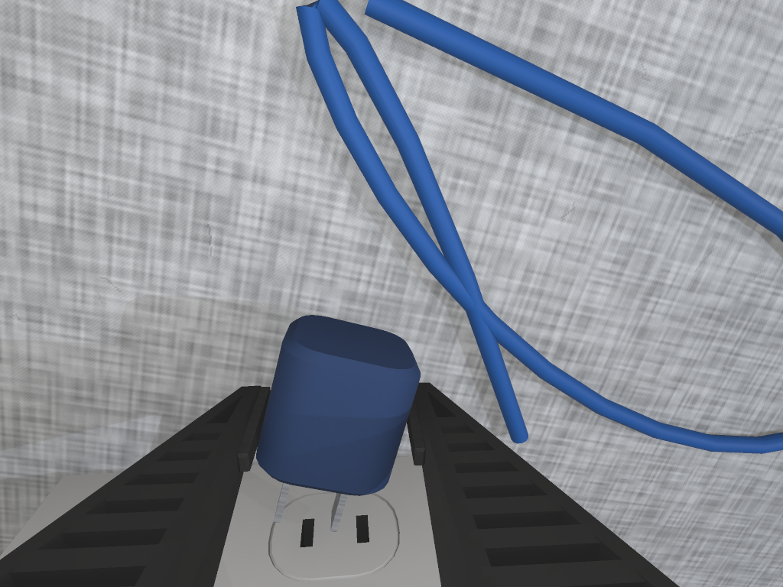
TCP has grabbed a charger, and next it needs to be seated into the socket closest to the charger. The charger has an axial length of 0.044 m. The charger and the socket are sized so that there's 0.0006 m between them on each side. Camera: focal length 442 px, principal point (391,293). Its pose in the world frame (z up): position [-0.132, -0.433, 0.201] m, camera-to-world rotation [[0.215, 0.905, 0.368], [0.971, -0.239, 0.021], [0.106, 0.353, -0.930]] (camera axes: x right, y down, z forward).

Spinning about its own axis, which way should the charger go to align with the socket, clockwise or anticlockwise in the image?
It should go anticlockwise.
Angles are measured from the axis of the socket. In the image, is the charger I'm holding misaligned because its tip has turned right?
No
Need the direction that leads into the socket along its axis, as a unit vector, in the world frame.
[0.97, -0.24, 0.00]
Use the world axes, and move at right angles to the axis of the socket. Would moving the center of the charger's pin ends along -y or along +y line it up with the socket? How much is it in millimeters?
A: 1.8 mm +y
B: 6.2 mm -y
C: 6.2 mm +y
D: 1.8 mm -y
C
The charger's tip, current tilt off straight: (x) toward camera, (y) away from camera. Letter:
x
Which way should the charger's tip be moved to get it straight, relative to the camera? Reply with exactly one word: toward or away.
away
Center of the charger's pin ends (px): (306,518)
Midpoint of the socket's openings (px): (335,530)
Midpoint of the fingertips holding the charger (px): (337,391)
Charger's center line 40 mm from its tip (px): (350,357)
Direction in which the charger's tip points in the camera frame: [-0.27, 0.95, 0.19]
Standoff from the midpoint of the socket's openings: 4.3 mm
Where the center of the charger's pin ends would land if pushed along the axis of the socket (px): (307,532)
